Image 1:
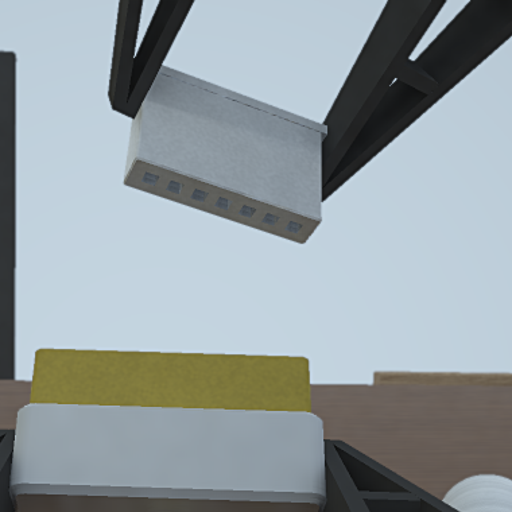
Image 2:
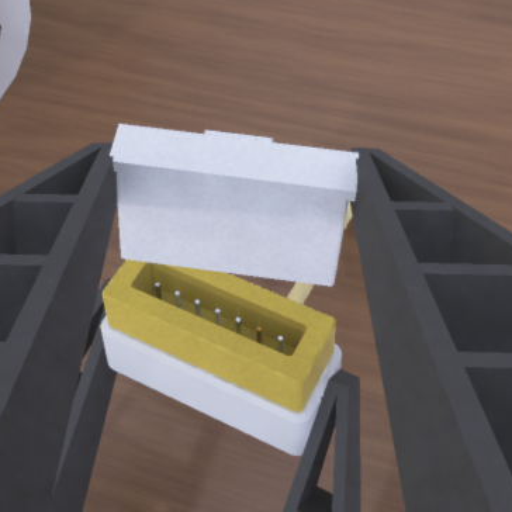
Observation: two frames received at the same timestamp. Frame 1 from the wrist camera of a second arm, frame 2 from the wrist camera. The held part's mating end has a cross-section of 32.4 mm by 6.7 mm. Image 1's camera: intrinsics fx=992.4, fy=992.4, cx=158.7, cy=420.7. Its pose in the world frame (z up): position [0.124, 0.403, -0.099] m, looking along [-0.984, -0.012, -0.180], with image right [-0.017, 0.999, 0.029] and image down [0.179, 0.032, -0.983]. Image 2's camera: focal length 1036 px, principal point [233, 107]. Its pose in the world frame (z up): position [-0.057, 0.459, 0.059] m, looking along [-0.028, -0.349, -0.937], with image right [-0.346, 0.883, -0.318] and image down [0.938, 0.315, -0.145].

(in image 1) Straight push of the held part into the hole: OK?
Not yet. Tilt the held part's tail end 2.8° to the left and 2.2° toward the viewer, pivoting on its leading end. Twist it 20.2° clockwise, as seen from its tail end. Move the held part 8 mm to the left and 7 mm away from the viewer. Then push it straight in.

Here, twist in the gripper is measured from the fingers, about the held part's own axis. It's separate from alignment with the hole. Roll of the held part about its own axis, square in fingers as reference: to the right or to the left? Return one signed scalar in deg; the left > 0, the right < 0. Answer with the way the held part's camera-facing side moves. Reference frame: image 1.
6.8

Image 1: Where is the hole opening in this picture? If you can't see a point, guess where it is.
[171, 377]

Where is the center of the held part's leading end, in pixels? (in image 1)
[223, 203]

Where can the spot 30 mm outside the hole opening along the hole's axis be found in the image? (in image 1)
[176, 225]

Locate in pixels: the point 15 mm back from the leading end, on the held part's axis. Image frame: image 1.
[227, 137]

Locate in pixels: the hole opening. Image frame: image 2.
[217, 305]

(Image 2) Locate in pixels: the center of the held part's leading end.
[229, 256]

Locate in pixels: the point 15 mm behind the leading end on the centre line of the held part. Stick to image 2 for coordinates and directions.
[232, 191]

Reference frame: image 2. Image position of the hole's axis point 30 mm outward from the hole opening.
[210, 197]

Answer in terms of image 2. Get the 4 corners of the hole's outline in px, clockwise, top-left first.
[149, 258], [308, 326], [291, 357], [129, 286]

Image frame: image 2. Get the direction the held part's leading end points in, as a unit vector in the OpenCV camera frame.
[-0.04, 0.71, 0.70]

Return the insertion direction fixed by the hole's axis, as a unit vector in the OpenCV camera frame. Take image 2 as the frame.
[0.03, 0.71, 0.71]

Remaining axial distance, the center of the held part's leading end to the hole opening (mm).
28 mm

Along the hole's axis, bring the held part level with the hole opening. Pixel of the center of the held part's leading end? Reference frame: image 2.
[234, 355]

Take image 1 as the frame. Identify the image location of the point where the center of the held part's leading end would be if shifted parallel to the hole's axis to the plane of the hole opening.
[223, 351]

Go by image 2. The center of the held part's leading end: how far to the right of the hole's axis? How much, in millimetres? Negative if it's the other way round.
2

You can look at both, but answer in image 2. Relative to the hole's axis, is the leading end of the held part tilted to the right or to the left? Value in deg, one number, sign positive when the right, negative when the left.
-3.6
